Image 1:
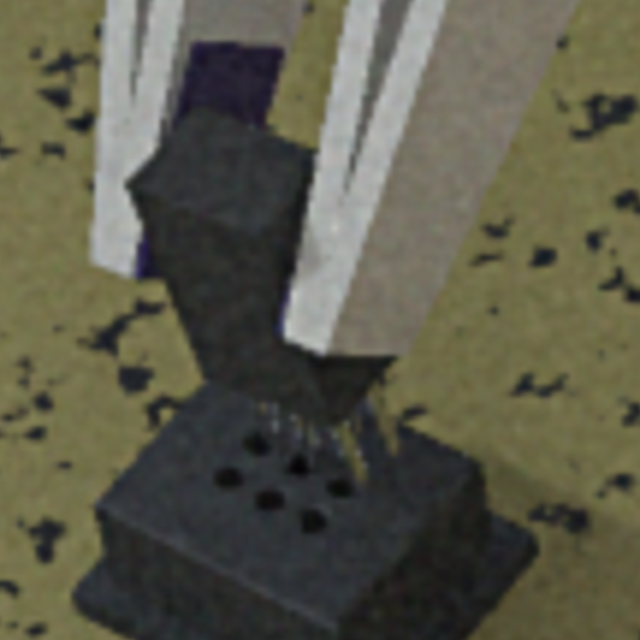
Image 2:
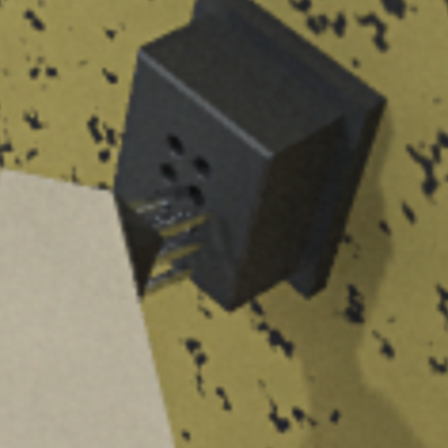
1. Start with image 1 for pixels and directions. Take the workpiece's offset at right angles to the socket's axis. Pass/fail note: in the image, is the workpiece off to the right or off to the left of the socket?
Off to the right

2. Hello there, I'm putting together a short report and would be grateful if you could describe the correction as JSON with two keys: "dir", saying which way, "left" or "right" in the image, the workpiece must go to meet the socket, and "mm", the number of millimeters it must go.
{"dir": "left", "mm": 4}

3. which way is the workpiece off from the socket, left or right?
right

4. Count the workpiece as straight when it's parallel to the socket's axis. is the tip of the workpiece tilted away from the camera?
no

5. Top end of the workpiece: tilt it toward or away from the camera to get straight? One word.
toward

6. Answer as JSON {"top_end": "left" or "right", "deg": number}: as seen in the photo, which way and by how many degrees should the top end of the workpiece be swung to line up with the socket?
{"top_end": "right", "deg": 7.0}

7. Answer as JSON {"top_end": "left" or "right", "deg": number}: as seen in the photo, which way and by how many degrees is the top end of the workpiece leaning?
{"top_end": "left", "deg": 7.0}
